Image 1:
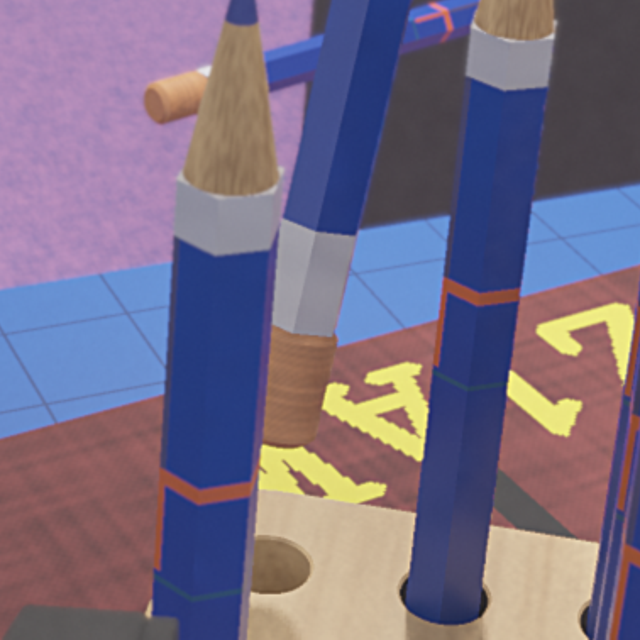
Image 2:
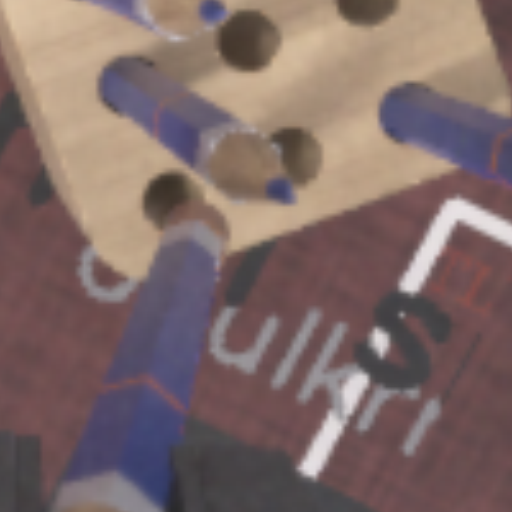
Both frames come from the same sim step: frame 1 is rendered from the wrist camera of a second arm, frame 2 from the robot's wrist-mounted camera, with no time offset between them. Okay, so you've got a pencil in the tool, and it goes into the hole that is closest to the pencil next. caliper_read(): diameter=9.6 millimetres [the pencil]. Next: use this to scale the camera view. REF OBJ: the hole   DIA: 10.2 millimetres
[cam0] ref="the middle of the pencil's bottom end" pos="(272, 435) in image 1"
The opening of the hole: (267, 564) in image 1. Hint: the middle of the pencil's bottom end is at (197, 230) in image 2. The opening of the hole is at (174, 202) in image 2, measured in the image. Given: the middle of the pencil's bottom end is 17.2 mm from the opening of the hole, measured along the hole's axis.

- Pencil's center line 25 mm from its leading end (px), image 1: (321, 223)
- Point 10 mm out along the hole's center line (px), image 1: (273, 491)
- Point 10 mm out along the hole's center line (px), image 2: (187, 215)
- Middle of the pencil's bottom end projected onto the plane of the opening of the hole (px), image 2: (173, 206)
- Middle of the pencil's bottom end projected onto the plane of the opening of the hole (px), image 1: (262, 561)

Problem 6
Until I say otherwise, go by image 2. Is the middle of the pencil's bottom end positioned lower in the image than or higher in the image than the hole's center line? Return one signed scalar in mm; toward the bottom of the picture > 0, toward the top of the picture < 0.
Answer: 0.7

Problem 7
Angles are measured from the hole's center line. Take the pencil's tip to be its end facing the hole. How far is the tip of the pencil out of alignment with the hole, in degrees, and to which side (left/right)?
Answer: 17 degrees, right

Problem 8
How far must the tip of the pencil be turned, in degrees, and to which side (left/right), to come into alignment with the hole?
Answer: 17 degrees, left
